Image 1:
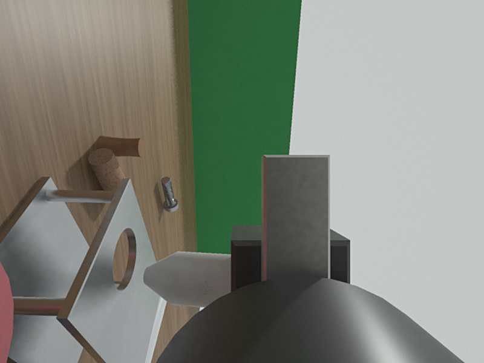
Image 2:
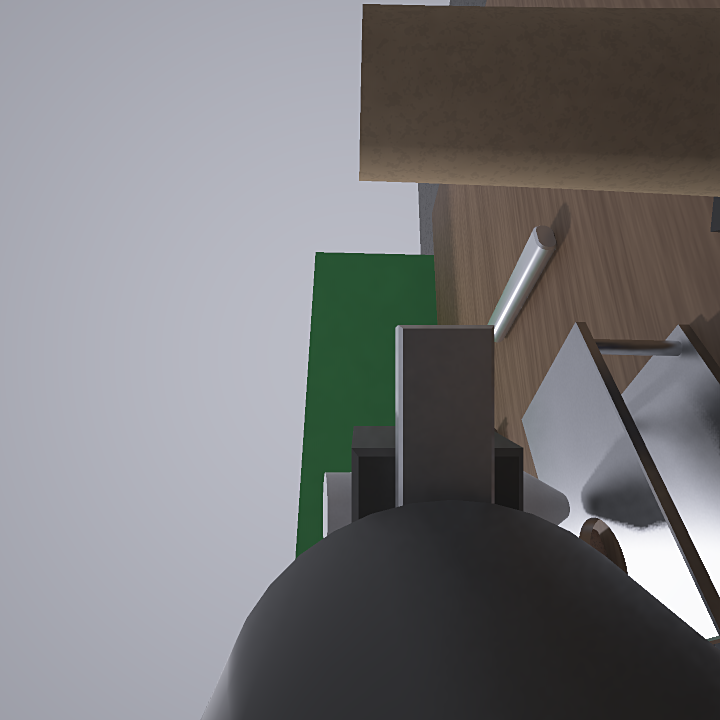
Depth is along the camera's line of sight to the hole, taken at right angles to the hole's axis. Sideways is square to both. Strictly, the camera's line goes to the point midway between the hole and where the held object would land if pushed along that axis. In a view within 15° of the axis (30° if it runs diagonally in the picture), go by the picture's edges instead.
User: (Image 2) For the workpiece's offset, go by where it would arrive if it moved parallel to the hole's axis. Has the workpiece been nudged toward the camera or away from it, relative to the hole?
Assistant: Away from it
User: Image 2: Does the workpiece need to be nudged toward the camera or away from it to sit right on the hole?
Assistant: Toward it
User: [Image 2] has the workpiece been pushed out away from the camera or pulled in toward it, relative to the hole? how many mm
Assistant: pushed out away from the camera, 8.6 mm
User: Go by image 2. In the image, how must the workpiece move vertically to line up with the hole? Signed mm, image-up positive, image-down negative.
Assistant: -15.8 mm
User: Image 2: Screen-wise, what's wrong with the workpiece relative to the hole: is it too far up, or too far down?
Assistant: It's too far up on the screen.
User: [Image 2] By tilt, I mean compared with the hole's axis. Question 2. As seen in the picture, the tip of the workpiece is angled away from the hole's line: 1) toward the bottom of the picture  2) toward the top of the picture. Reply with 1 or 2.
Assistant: 2
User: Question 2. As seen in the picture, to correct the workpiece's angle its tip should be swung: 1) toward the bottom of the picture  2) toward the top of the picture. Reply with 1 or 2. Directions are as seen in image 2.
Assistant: 1
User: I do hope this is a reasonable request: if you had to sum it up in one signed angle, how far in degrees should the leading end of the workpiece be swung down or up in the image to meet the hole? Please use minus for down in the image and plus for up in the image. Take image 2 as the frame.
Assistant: -3°
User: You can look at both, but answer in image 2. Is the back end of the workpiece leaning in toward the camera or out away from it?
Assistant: toward
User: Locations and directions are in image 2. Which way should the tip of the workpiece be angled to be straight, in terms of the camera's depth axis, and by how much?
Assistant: Toward the camera, 7°
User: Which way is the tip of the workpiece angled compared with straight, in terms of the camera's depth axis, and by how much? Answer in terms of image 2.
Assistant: Away from the camera, 7°
